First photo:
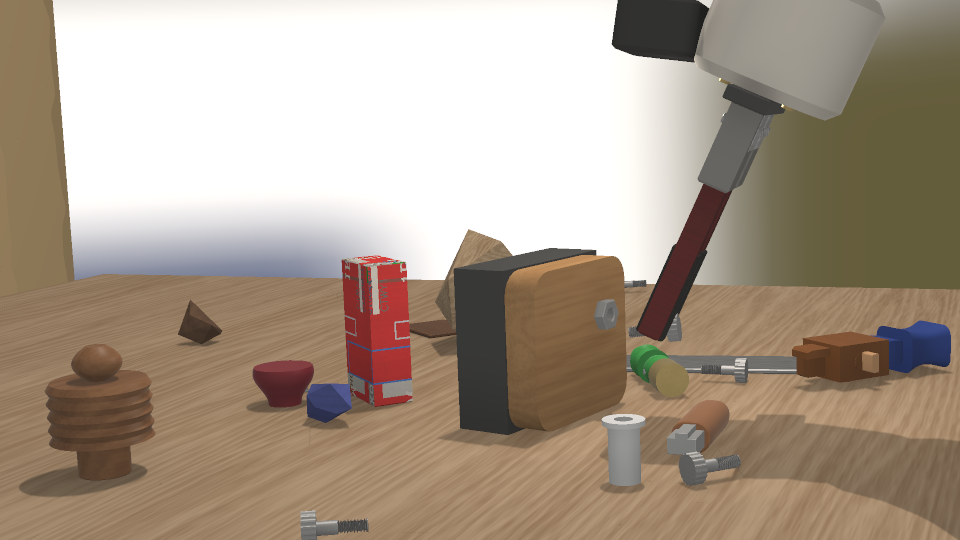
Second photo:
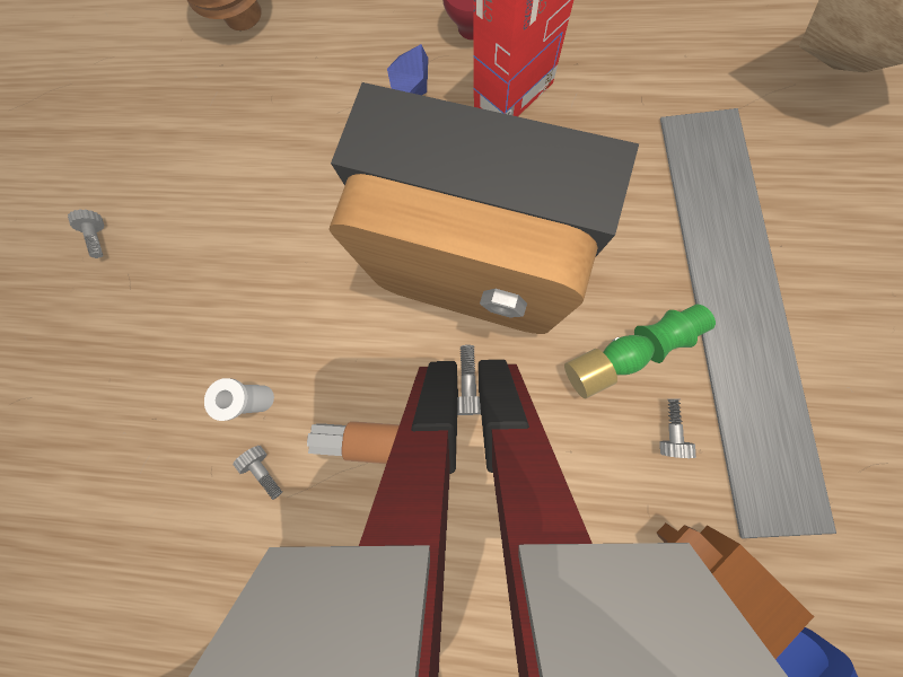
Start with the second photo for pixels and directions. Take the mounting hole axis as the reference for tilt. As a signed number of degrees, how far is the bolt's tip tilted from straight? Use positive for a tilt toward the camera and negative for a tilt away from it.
-7.6°
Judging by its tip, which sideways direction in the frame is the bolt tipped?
Left
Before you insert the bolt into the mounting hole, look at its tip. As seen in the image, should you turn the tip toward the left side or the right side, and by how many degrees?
The right side, 18.8 degrees
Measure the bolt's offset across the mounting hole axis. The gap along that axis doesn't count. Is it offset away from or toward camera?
Away
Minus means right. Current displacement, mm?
7.2 mm
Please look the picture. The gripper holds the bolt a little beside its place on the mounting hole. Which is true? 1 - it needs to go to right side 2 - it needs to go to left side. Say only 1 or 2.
1
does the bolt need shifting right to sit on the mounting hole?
yes
